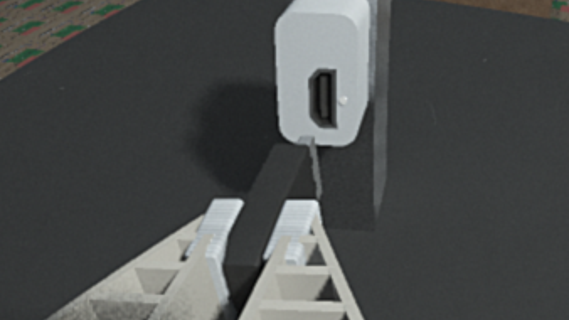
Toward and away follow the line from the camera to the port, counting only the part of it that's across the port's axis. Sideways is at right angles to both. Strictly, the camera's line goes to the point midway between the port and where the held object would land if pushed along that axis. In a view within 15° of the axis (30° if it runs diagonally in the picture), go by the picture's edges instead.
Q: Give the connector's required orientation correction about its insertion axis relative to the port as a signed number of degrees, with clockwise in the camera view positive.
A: 5°

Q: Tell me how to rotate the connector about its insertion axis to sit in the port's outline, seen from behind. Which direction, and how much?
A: Clockwise, 5 degrees

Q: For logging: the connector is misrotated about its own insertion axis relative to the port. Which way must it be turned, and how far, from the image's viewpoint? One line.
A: clockwise 5 degrees

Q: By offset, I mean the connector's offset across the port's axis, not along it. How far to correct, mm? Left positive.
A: 3.0 mm
